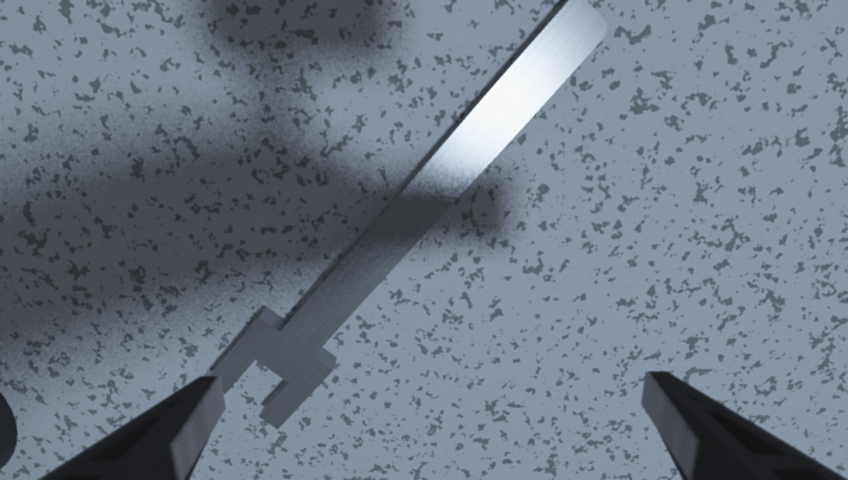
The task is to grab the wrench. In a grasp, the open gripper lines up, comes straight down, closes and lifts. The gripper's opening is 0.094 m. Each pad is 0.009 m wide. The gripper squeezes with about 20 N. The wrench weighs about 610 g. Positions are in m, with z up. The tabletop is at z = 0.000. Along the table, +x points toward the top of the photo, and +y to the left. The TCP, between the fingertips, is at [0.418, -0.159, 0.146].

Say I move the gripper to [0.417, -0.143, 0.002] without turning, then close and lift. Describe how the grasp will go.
It swings in the fingers, since they grip too far from its center of mass.
